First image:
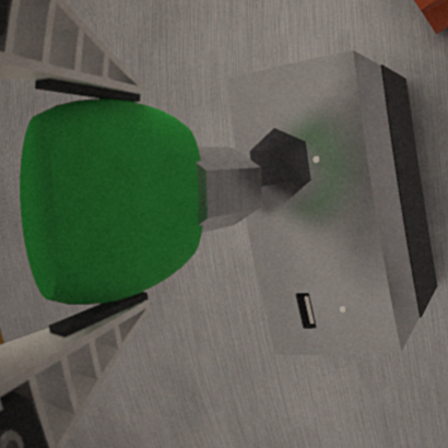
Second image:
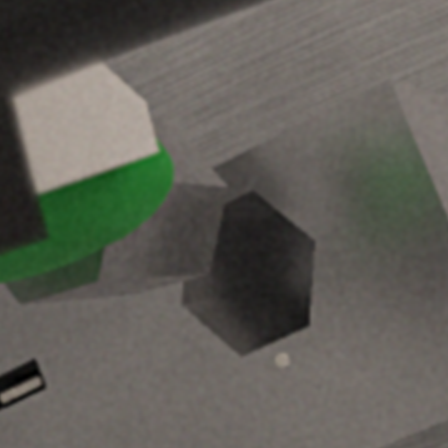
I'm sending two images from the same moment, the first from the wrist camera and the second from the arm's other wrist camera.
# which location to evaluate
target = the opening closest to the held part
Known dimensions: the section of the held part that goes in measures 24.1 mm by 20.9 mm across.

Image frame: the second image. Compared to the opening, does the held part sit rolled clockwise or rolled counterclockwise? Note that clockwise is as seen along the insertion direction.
clockwise
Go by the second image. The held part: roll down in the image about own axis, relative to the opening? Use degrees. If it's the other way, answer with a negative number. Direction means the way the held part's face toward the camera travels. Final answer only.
+8
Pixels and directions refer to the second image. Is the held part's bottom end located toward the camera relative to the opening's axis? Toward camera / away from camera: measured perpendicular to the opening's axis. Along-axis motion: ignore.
no
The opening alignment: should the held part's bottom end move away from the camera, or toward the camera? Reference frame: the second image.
toward
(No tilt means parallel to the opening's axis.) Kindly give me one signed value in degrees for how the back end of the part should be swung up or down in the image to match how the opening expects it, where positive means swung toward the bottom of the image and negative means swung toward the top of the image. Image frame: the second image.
+2°
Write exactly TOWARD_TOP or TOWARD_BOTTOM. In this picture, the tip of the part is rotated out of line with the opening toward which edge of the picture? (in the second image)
TOWARD_BOTTOM
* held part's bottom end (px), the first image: (235, 186)
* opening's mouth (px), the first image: (279, 165)
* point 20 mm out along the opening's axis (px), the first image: (247, 168)
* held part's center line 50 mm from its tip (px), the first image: (119, 199)
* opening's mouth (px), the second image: (246, 274)
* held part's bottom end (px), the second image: (159, 210)
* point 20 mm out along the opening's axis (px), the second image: (177, 284)
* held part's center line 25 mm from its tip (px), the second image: (56, 205)
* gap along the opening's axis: 9.5 mm
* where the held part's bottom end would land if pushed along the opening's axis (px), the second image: (192, 209)
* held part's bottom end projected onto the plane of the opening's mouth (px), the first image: (250, 183)
